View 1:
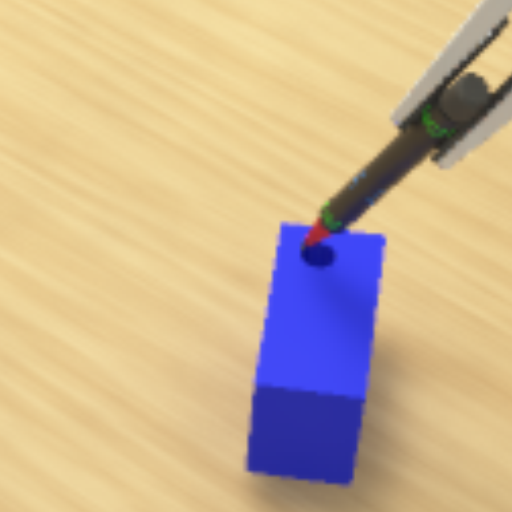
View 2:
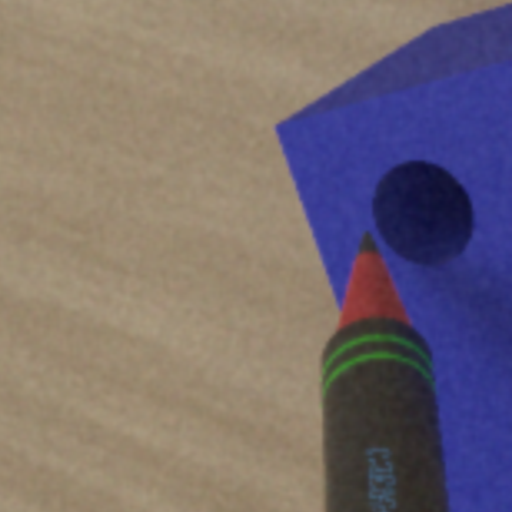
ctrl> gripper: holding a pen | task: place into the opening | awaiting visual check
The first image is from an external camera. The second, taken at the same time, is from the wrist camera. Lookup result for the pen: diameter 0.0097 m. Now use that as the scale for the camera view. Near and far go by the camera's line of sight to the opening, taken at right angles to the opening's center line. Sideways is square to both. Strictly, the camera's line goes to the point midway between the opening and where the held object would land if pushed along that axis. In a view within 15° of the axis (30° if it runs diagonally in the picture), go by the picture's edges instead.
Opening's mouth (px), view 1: [318, 255]
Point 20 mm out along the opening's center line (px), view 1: [324, 205]
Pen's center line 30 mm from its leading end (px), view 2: [380, 413]
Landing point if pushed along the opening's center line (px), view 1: [300, 253]
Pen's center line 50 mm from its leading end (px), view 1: [376, 179]
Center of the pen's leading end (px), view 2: [367, 235]
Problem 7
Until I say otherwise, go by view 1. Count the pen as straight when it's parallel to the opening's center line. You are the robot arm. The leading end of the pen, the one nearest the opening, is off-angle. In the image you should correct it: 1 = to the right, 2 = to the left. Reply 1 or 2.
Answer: 1
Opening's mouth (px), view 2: [422, 213]
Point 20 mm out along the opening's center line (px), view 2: [330, 288]
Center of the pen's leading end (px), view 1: [301, 248]
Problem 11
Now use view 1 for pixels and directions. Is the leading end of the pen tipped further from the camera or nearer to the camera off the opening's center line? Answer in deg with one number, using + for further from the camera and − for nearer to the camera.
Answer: 19.1
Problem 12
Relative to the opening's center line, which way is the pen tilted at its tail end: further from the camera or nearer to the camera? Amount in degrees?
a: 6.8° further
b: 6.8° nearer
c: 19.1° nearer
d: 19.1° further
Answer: c
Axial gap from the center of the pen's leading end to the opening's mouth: 2 mm
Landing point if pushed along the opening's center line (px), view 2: [376, 228]
